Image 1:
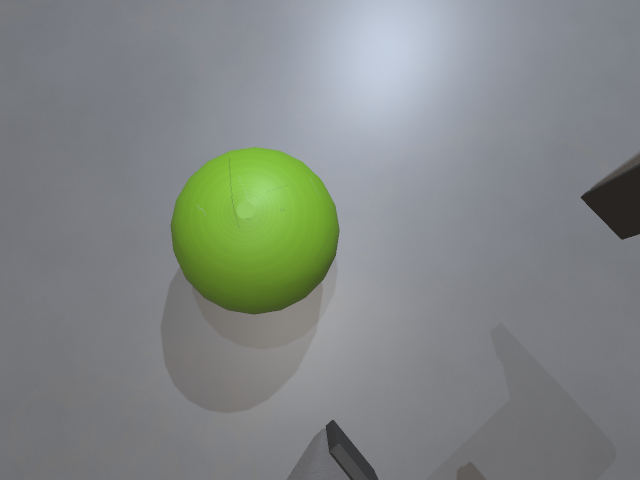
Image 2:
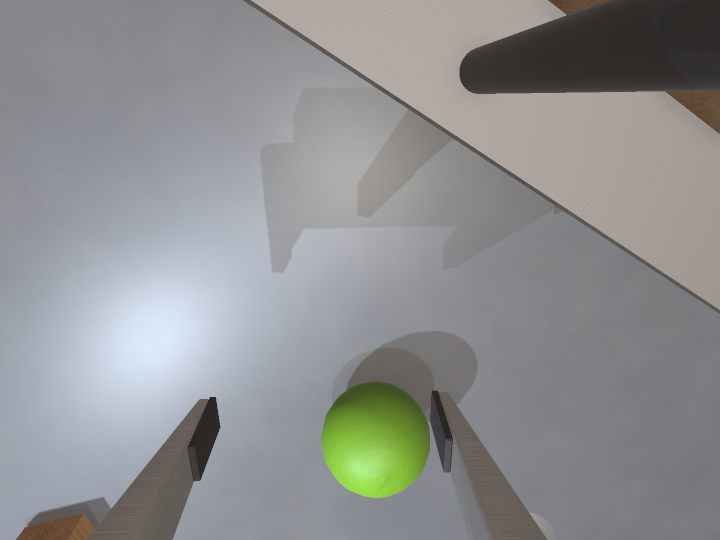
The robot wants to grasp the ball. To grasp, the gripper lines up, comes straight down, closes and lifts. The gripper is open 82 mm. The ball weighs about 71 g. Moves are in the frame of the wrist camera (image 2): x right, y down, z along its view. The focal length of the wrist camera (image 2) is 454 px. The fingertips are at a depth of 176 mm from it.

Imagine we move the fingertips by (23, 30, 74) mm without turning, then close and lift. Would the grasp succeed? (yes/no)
yes
